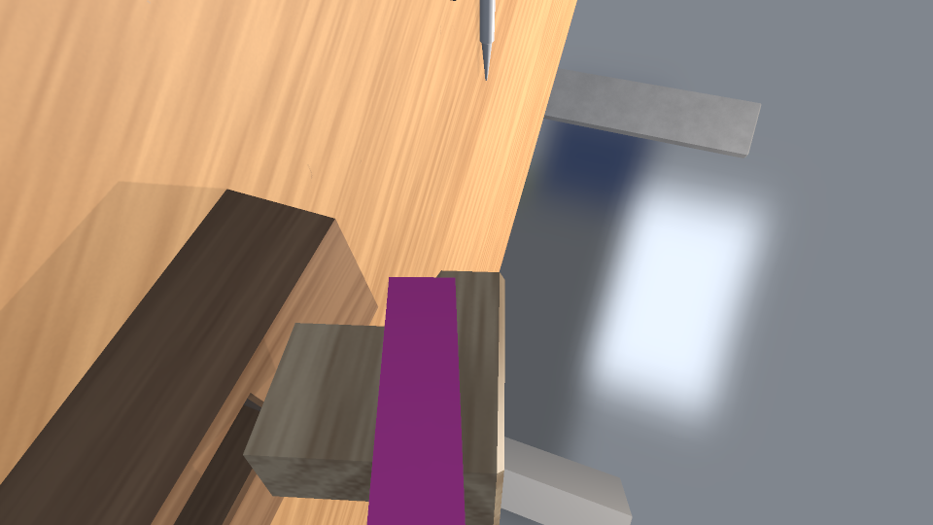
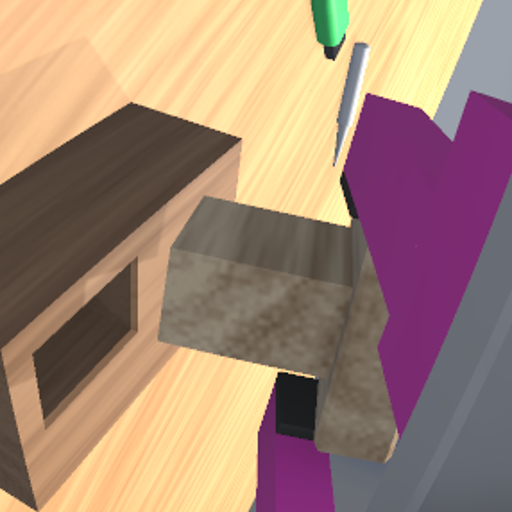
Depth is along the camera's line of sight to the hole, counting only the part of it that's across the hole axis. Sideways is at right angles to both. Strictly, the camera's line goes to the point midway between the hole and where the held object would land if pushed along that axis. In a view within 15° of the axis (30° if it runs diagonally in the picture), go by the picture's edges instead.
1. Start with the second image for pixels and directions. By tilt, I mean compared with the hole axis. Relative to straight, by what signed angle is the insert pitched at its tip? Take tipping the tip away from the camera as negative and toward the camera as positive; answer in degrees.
+13.1°

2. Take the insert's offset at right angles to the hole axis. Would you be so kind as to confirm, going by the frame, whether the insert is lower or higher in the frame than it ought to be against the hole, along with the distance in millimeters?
Higher, 19 mm

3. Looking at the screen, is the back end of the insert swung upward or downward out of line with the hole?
upward

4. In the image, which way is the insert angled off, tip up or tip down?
Tip down
